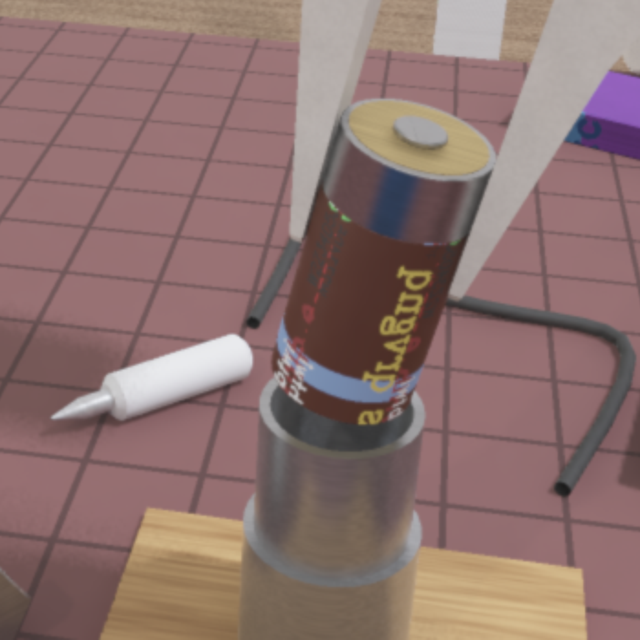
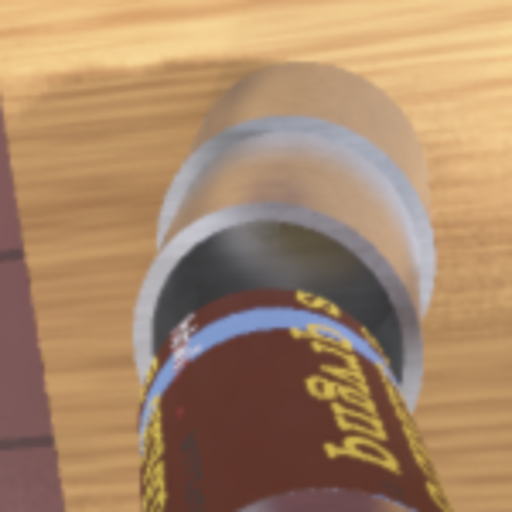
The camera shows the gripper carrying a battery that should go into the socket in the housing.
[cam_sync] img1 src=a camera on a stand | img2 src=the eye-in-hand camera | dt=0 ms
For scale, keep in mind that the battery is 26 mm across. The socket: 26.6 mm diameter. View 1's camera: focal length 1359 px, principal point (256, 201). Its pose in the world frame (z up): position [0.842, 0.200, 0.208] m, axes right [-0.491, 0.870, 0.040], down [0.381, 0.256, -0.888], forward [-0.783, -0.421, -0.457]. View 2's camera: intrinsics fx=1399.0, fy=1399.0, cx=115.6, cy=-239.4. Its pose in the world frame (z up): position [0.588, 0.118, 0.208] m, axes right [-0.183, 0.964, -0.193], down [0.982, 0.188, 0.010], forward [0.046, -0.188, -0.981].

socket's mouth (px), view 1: (342, 406)
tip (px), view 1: (341, 377)
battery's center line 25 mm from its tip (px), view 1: (378, 263)
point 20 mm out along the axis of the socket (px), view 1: (349, 314)
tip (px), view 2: (269, 417)
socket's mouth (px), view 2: (275, 346)
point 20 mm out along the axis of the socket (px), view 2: (257, 438)
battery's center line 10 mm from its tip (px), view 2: (281, 469)
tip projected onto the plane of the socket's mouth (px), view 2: (276, 378)
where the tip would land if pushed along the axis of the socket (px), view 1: (337, 417)
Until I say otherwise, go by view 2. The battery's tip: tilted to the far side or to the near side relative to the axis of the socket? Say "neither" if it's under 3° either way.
neither
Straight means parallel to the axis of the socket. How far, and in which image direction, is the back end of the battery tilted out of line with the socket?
11° to the right
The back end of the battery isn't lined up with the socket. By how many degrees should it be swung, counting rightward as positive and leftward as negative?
-11°
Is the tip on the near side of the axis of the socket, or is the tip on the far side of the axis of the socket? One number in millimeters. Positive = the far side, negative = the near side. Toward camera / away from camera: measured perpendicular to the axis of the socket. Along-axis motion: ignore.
3
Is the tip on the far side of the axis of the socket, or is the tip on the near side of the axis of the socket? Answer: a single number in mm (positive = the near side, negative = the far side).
-3
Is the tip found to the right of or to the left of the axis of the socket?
right
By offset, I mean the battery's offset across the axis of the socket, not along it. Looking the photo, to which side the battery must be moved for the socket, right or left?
Left
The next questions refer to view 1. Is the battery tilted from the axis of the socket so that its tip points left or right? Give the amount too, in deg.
11° left
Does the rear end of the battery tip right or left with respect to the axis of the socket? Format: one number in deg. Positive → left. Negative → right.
-11
